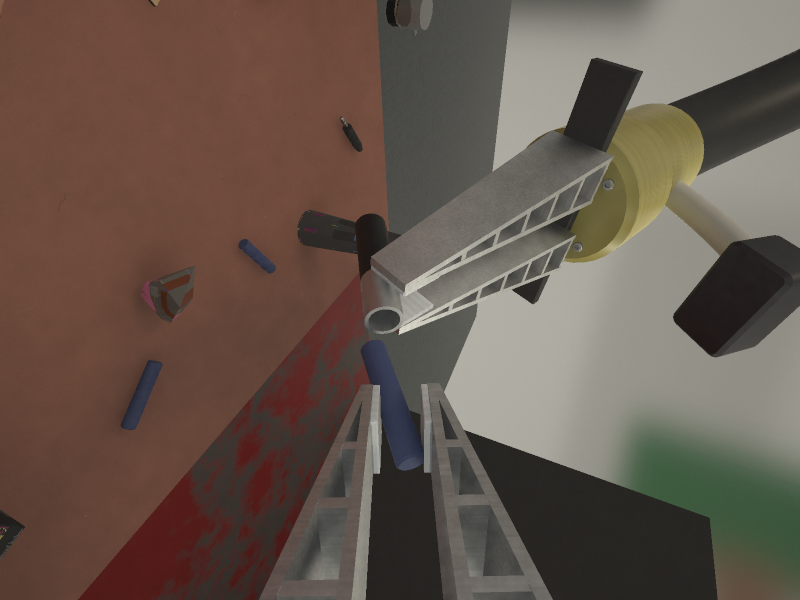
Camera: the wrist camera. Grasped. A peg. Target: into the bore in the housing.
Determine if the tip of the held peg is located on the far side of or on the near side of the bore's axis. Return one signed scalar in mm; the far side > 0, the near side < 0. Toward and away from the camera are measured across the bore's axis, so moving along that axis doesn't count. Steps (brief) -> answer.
Tip at (372, 347), bore at (384, 320)
Gap along the axis ≈ 1.8 mm
Pushed straight in, it lands at (372, 343)
Its miss has a component of 20.6 px to the far side
Scale that way ≈ 1.97 px/mm
Offset = 20.6 / 1.97 = 10.5 mm
Answer: 10.5

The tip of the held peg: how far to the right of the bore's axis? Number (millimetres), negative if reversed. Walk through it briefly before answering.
Tip at (372, 347), bore at (384, 320)
Gap along the axis ≈ 1.8 mm
Pushed straight in, it lands at (372, 343)
Its miss has a component of 15.0 px left
Scale that way ≈ 3.02 px/mm
Offset = 15.0 / 3.02 = 5.0 mm
Answer: -5.0

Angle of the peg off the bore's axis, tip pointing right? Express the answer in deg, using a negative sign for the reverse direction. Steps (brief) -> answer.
Tip at (372, 347)
30 mm back along its center line: (398, 425)
If it were straight, that would be at (381, 428)
The difference has a component of 17.5 px right
At about 3.5 px/mm, that's 17.5 / 3.5 = 5.0 mm
Its tail end leans asin(5.0 / 30) = 10° that way, so its tip points left
Answer: -10
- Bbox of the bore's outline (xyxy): [368, 309, 400, 331]
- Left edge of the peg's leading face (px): (362, 350)
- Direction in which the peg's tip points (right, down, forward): [-0.30, -0.67, 0.68]
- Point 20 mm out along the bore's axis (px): (391, 371)
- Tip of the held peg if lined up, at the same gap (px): (384, 324)
